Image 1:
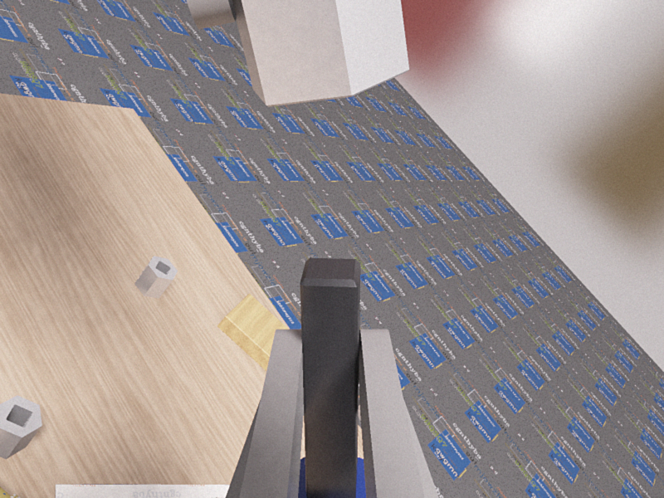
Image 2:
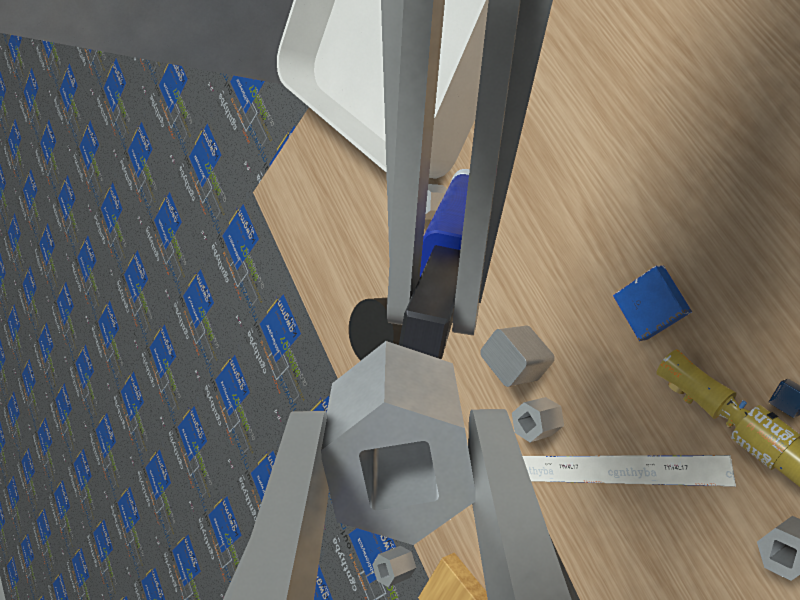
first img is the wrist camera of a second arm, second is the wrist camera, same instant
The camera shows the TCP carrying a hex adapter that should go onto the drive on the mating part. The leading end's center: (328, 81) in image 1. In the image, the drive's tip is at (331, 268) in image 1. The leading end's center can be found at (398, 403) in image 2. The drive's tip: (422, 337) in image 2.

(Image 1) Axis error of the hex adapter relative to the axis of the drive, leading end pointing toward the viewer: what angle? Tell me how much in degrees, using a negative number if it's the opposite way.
-4
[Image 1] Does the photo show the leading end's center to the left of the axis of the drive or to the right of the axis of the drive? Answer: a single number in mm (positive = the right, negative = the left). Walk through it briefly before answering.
Leading end at (328, 81), drive at (331, 268)
Gap along the axis ≈ 30.3 mm
Pushed straight on, it lands at (329, 272)
Its miss has a component of 1.5 px to the left
Scale that way ≈ 6.09 px/mm
Offset = 1.5 / 6.09 = 0.2 mm
So: -0.2
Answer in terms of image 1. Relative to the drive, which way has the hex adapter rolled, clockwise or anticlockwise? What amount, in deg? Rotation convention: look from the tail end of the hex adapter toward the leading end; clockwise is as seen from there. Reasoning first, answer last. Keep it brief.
Across its leading end, its midline runs from (259, 99) to (394, 65)
Matched to the drive, that would run from (259, 93) to (399, 69)
So it's rolled about 19° anticlockwise
So: 19° anticlockwise
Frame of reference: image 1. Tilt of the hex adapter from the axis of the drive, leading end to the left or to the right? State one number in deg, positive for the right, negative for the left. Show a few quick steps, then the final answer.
Leading end at (328, 81)
10 mm back along its center line: (314, 8)
If it were straight, that would be at (327, 6)
The difference has a component of 13.1 px to the left
At about 7.36 px/mm, that's 13.1 / 7.36 = 1.8 mm
Its tail end leans asin(1.8 / 10) = 10° that way, so its leading end points to the right
So: 10
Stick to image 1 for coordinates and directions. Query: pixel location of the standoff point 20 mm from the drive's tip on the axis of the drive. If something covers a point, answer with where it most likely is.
(330, 149)
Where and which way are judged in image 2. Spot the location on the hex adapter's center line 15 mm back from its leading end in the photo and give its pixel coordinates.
(399, 449)
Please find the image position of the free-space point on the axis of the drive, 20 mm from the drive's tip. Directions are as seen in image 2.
(406, 382)
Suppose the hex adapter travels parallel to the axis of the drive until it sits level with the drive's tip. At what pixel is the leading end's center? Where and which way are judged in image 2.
(424, 331)
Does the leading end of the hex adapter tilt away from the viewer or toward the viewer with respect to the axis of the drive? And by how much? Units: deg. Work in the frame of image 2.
6° away
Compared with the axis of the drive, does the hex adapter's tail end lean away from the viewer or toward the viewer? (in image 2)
Toward
